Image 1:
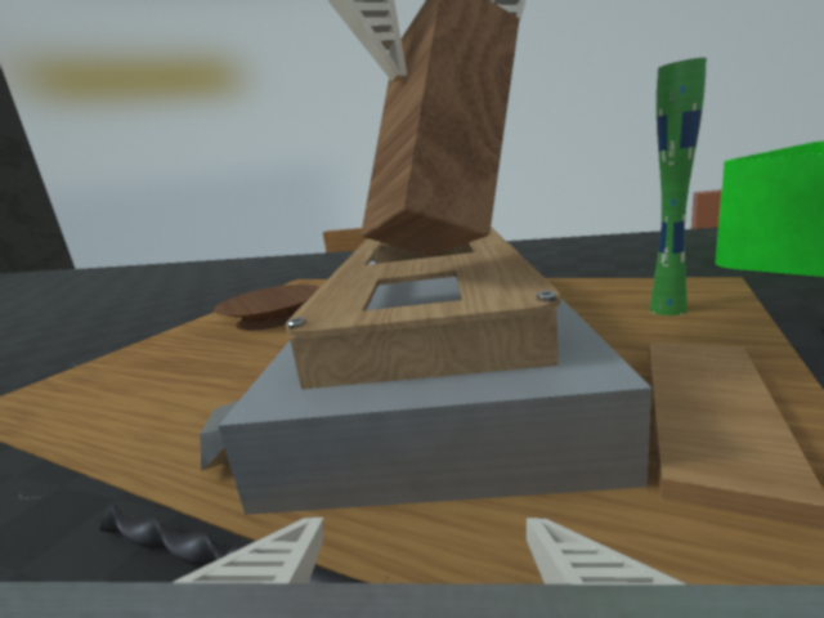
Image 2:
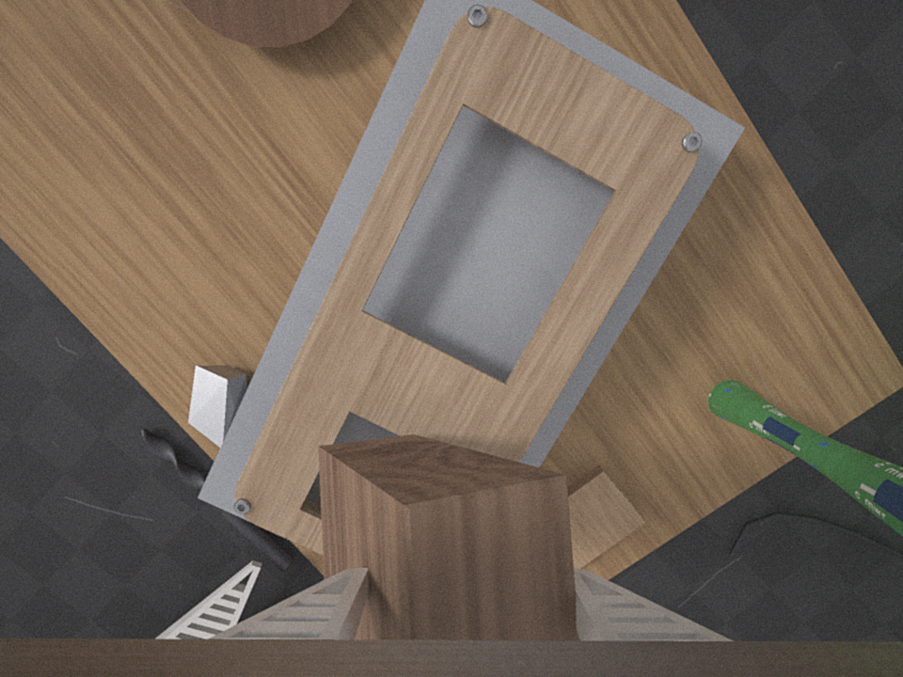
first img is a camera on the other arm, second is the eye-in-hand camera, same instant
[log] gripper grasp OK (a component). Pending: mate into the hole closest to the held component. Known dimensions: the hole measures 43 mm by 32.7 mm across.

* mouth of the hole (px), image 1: x=414, y=288
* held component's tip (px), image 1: x=419, y=236
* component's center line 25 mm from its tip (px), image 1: x=430, y=172
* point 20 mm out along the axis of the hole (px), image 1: x=407, y=234
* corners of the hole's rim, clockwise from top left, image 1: x=377, y=279, x=455, y=270, x=462, y=300, x=361, y=311
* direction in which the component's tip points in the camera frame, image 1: [-0.16, 0.98, -0.13]
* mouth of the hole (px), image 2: x=364, y=480
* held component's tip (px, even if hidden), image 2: x=371, y=505
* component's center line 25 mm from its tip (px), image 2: x=395, y=525
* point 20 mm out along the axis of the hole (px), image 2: x=353, y=511
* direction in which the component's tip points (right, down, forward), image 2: [-0.42, 0.09, 0.90]
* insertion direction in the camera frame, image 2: [0.00, -0.20, 0.98]
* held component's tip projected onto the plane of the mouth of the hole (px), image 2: x=379, y=477
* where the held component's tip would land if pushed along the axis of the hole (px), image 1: x=425, y=284
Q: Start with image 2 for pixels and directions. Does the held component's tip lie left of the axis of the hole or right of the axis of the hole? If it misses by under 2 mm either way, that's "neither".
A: right
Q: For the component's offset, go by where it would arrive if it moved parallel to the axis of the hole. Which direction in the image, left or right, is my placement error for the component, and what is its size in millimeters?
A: Right, 4.6 mm
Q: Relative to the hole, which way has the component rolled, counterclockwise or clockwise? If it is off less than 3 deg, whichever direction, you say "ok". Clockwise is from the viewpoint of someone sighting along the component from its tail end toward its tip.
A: counterclockwise
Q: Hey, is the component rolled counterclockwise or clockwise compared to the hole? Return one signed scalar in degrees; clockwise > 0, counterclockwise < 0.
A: -27.8
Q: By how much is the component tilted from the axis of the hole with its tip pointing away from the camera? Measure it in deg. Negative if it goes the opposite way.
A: 24.2
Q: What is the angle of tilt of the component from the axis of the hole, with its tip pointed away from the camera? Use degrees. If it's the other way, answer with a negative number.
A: 24.2
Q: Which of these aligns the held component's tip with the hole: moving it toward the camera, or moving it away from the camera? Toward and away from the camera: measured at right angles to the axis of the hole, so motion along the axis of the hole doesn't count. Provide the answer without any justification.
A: away
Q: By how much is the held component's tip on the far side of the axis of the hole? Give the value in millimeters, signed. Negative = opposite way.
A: -2.8
